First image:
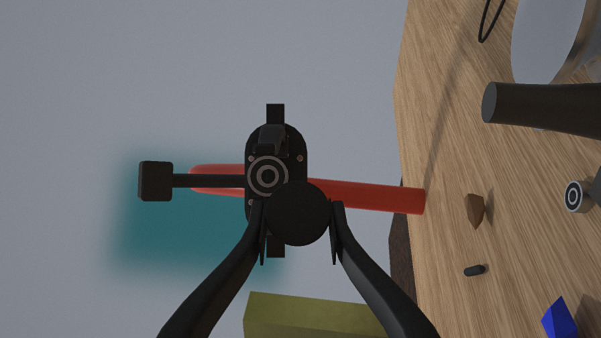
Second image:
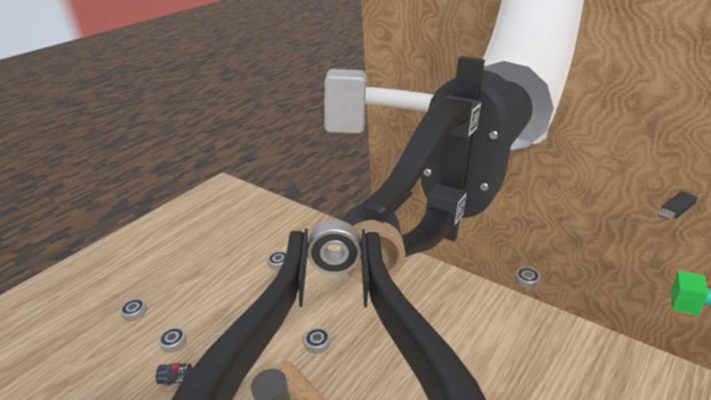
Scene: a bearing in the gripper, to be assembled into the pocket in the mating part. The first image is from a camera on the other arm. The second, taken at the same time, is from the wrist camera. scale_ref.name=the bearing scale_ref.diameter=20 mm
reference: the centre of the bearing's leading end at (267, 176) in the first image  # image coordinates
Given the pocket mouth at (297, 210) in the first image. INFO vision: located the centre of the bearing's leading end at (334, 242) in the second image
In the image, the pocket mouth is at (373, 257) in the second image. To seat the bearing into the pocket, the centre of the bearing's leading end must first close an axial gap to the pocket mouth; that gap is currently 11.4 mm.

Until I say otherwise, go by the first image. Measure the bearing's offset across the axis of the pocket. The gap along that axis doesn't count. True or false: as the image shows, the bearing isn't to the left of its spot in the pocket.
False
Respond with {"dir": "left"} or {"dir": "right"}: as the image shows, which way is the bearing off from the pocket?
{"dir": "left"}
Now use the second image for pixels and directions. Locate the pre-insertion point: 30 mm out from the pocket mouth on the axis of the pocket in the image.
(377, 305)
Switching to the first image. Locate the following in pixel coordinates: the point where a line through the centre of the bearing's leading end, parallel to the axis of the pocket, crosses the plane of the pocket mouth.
(265, 175)
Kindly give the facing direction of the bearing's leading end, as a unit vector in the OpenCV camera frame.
[0.01, -0.04, -1.00]
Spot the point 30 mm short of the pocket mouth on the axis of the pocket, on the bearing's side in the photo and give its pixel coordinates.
(297, 207)
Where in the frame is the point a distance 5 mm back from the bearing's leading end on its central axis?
(268, 176)
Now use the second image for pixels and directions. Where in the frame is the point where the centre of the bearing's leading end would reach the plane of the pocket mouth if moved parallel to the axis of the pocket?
(334, 226)
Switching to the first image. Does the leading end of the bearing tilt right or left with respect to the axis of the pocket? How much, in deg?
0°
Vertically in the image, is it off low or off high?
High
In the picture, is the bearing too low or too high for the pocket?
It's too high in the picture.
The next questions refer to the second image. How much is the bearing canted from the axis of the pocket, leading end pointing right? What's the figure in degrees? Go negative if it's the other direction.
0
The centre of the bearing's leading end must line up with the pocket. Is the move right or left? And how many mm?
15.1 mm right
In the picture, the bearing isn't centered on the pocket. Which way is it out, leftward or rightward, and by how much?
Leftward, 15.1 mm
